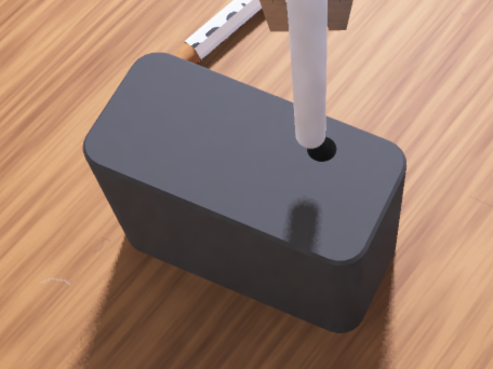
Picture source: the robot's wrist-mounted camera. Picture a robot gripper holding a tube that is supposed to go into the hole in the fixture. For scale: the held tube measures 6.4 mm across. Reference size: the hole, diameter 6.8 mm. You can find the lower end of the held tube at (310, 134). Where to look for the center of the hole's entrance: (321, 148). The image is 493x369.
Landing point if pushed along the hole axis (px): (312, 163)
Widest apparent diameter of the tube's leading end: 30 px
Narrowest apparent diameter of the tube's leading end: 28 px
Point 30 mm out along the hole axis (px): (318, 62)
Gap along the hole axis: 12 mm
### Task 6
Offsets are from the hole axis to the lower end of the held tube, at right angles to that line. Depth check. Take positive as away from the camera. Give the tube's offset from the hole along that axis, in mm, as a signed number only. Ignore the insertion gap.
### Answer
-4
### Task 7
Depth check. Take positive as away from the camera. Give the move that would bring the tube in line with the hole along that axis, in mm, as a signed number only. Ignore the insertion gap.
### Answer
+4
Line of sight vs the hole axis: 33 deg
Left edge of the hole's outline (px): (306, 149)
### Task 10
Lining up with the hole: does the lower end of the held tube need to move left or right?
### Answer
Right
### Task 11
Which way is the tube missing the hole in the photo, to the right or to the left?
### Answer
It's missing it to the left.
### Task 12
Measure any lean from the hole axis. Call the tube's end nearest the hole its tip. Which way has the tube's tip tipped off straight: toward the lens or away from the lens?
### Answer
Away from the lens, by 9°.
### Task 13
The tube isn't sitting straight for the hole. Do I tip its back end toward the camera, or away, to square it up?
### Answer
Away
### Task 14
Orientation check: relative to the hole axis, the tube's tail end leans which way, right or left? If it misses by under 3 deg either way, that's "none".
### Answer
none
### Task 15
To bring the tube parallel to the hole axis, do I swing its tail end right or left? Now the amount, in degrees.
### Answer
1 deg left
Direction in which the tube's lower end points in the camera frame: [-0.07, 0.17, 0.98]
